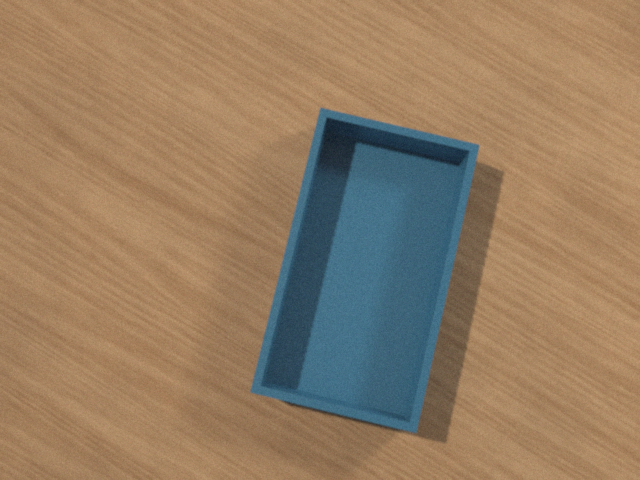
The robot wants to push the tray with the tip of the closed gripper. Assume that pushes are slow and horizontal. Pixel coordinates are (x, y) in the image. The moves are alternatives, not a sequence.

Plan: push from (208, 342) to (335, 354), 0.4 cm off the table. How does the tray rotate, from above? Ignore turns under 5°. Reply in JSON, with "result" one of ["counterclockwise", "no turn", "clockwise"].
{"result": "counterclockwise"}

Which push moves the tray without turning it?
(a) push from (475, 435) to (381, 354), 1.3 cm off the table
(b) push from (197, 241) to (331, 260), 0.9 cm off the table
(b)

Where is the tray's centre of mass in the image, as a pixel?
(364, 269)

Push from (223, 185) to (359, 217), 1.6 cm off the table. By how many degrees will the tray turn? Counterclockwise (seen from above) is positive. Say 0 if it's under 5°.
-24

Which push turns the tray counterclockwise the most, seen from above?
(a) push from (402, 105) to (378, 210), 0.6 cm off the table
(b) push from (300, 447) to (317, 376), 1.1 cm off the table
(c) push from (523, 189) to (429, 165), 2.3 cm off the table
(c)

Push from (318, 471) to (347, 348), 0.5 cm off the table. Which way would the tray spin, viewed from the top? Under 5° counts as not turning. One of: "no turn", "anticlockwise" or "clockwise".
no turn

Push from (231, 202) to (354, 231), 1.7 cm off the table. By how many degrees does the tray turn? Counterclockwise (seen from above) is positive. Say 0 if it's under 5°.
-19

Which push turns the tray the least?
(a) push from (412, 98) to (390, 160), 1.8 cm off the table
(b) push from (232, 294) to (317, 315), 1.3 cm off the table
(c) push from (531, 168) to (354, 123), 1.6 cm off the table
(a)

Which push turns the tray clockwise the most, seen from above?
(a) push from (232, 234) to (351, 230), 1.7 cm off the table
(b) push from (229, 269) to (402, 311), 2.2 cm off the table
(a)
